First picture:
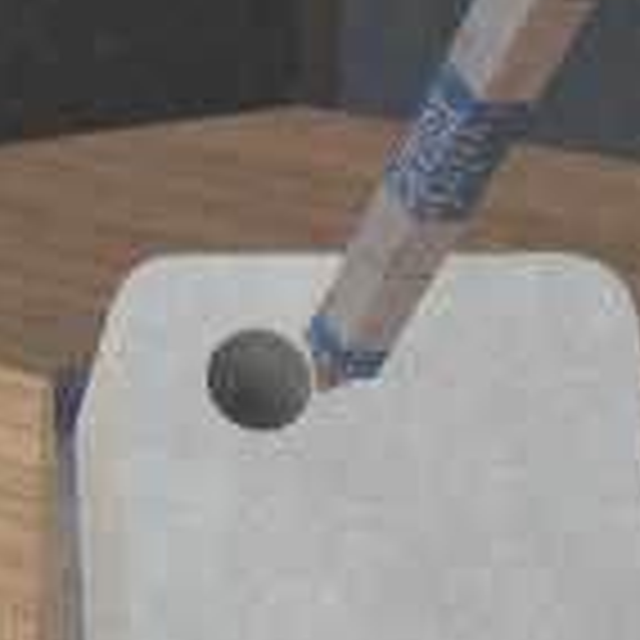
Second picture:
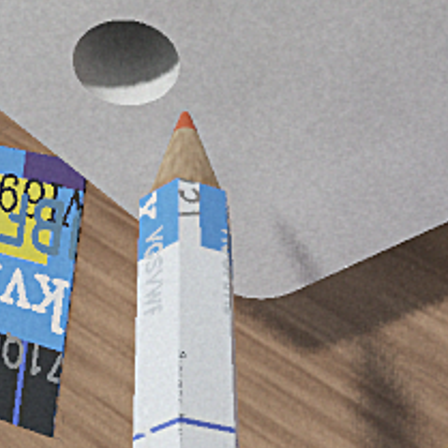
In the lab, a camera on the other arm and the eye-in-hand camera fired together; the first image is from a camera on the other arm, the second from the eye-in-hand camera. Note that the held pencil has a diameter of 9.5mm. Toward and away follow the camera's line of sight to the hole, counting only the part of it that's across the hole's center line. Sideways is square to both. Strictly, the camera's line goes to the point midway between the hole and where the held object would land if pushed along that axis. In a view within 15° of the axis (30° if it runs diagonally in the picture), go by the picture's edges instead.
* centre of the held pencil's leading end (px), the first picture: (322, 387)
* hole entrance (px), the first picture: (259, 379)
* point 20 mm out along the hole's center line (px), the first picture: (290, 309)
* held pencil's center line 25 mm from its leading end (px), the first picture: (371, 297)
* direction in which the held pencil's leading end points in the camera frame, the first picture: [-0.12, 0.56, 0.82]
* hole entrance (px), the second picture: (126, 64)
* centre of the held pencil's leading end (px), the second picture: (185, 115)
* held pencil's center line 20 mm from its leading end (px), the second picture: (186, 262)
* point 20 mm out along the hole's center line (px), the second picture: (118, 200)
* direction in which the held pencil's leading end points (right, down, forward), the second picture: [-0.02, -0.82, 0.57]
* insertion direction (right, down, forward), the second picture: [-0.01, -0.83, 0.56]
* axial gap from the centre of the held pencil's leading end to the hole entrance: 8.0 mm
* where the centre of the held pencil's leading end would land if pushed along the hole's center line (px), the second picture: (185, 64)
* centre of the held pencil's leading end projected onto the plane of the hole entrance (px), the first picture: (309, 414)
